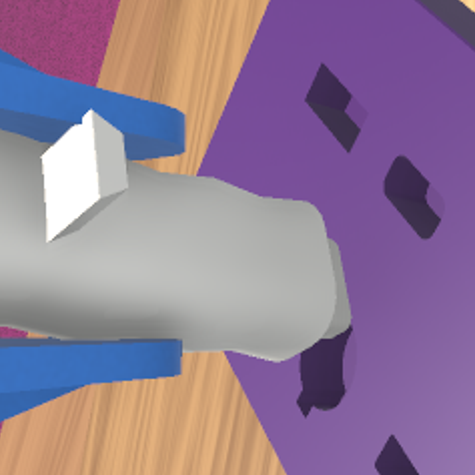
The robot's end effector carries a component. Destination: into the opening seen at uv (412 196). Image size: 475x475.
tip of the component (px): [331, 288]
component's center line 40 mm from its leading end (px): [18, 233]
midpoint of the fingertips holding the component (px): [160, 247]
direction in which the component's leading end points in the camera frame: [0.68, 0.14, 0.72]
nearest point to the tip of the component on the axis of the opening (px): [384, 189]

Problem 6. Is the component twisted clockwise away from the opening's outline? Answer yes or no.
Yes

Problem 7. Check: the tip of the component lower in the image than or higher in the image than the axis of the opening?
lower

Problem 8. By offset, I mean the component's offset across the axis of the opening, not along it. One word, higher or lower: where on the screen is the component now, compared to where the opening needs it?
lower

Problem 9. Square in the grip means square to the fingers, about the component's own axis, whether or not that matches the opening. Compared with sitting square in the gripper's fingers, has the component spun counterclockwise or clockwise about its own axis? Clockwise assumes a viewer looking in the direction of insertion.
counterclockwise

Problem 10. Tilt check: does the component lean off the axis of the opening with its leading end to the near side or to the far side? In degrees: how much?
far side, 7 deg

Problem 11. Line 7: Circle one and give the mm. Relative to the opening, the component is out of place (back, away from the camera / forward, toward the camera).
Back, away from the camera, 7.3 mm

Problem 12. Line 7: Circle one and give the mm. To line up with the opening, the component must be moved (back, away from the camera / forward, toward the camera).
Forward, toward the camera, 7.3 mm

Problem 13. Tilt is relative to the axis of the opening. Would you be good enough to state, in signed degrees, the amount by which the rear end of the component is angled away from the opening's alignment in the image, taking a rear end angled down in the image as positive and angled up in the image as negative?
-2°

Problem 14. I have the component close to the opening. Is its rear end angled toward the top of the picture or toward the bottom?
Top
